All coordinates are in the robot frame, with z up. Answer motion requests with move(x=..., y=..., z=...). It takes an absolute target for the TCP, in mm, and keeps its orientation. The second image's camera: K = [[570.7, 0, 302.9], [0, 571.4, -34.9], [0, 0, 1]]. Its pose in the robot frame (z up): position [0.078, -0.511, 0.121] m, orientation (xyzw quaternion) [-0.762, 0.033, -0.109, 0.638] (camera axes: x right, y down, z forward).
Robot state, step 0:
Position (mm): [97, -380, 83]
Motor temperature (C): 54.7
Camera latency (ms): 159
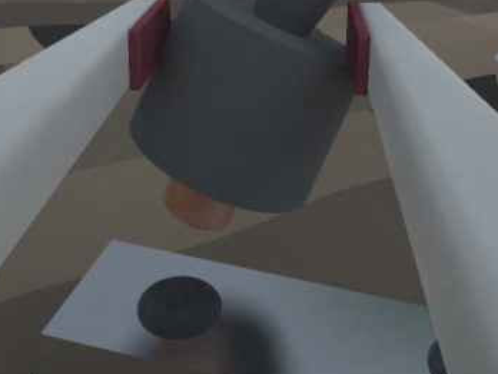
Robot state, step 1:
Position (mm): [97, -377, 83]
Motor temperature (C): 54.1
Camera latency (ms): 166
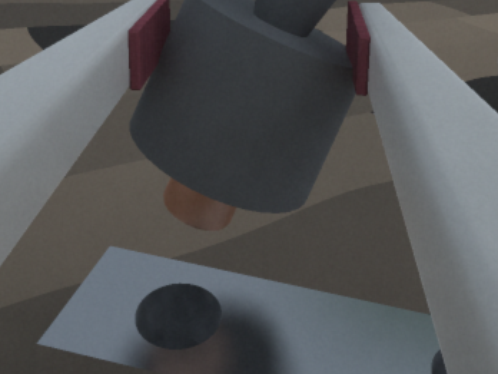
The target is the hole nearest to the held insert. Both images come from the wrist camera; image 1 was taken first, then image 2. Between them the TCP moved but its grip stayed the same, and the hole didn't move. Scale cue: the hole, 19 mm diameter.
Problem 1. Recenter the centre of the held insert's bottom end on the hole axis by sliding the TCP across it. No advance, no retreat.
move(x=95, y=-390, z=83)

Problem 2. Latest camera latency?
166 ms

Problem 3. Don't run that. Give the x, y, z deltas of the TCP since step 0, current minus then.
[0, 3, 0]
